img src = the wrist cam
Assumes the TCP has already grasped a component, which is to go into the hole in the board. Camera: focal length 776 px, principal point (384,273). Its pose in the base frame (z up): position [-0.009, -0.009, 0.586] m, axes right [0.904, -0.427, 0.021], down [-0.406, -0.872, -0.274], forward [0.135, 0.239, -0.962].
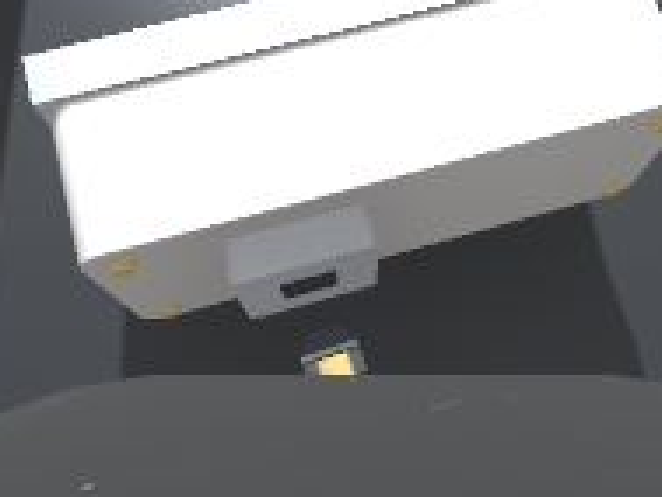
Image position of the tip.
(323,332)

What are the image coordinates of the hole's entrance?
(309,284)

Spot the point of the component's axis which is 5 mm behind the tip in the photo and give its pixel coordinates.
(332,361)

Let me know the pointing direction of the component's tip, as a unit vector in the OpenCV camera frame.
[-0.32, -0.90, 0.30]

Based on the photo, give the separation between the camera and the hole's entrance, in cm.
12.5 cm

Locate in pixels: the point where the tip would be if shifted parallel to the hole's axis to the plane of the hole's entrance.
(309,284)

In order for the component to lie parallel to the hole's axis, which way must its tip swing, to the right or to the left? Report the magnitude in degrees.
right, 2 deg

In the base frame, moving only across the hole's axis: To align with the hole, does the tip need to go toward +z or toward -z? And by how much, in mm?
0.0 mm

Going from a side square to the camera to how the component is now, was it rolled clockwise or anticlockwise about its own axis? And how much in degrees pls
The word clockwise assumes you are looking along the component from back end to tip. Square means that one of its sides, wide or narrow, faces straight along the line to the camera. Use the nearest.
Unclear from this view: probably between 11 deg clockwise and 18 deg anticlockwise. I'd look again from closer, or from another side.

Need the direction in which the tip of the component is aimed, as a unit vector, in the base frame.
[0.11, 0.99, -0.05]

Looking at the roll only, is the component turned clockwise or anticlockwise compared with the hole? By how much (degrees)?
Unclear from this view: somewhere between 14 deg clockwise and 16 deg anticlockwise. I'd look again from closer, or from another side.

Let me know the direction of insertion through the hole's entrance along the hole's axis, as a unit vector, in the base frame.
[0.15, 0.99, 0.00]

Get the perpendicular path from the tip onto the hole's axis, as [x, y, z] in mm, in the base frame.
[0.0, 0.0, 0.0]
